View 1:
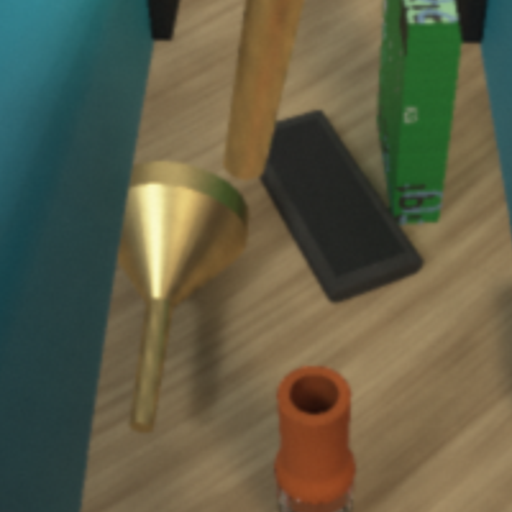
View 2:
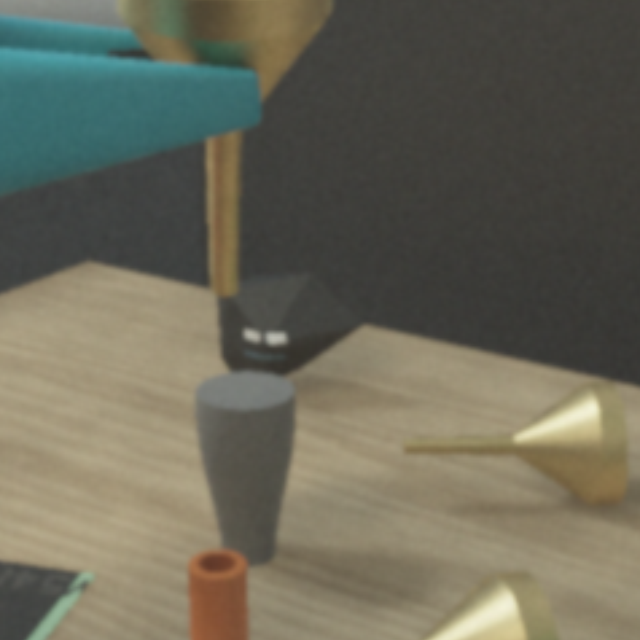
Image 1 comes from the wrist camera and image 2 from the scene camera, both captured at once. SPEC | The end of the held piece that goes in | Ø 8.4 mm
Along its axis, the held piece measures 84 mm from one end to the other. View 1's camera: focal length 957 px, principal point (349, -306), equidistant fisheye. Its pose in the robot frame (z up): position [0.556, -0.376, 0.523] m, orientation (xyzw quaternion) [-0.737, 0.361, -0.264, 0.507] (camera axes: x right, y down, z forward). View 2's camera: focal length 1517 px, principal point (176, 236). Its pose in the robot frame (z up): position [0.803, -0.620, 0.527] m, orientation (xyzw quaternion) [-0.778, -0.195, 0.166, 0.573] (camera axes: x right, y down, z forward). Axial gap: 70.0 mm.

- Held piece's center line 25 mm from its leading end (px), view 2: (224, 199)
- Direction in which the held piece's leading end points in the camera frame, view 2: [0.01, 0.90, 0.44]
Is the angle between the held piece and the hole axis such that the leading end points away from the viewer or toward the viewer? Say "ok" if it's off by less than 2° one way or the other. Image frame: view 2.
Away
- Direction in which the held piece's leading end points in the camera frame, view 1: [-0.18, 0.92, 0.34]
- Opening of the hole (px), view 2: (217, 563)
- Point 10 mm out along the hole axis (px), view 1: (314, 372)
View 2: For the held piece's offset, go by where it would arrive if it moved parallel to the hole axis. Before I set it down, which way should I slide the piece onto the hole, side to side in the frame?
Left
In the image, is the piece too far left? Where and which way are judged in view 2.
No
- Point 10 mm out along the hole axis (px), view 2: (216, 528)
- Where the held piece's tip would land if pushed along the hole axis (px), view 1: (260, 371)
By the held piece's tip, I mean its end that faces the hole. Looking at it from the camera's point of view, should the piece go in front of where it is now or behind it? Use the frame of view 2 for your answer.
front
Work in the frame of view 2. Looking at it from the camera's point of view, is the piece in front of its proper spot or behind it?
behind
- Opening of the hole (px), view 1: (314, 394)
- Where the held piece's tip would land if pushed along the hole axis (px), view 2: (230, 540)
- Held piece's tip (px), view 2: (224, 290)
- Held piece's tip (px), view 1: (243, 164)
